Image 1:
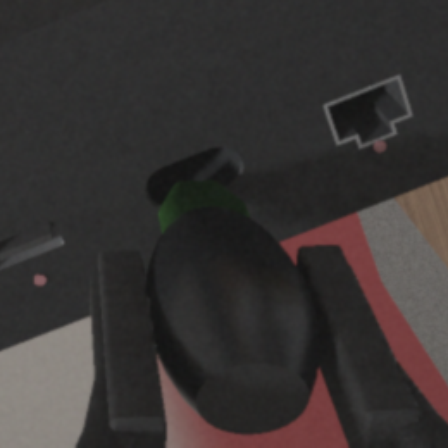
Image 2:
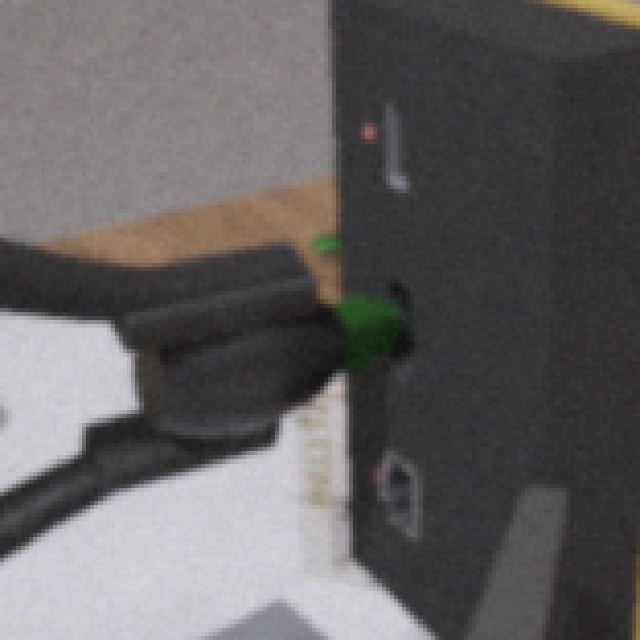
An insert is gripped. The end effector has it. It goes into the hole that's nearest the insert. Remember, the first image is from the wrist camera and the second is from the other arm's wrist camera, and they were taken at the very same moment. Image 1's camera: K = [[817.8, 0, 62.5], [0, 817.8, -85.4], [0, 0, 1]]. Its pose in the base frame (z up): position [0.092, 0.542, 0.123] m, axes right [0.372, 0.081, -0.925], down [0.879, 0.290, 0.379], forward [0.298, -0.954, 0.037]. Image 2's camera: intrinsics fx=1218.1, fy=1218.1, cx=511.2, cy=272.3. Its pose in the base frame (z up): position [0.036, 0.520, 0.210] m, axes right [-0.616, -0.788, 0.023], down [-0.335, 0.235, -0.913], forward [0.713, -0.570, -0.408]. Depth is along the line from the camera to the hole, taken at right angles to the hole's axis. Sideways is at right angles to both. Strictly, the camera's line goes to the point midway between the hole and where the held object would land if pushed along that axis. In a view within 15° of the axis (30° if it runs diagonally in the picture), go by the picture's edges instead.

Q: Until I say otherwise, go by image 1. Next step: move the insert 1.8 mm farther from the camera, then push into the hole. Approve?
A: Not yet. That move goes the wrong way. Tilt the insert's rear end 4 degrees right, pivoting on its tip. Twist it 20 degrees counterclockwise, as seen from its rear end. Move the insert 1.8 mm closer to the camera. Then slide it straight in.
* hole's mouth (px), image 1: [194, 178]
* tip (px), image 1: [196, 189]
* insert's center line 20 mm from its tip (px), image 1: [220, 278]
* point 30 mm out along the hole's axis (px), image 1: [248, 317]
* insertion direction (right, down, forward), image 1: [-0.08, -0.29, 0.95]
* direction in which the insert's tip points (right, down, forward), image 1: [-0.01, -0.31, 0.95]
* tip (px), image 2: [391, 326]
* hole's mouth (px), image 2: [399, 331]
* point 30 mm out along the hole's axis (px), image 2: [221, 387]
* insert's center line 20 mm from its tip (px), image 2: [276, 353]
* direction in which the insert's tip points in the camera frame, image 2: [0.78, -0.17, 0.60]
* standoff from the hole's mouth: 0.4 mm
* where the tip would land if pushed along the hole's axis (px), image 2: [393, 325]
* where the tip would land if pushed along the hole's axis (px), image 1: [196, 188]
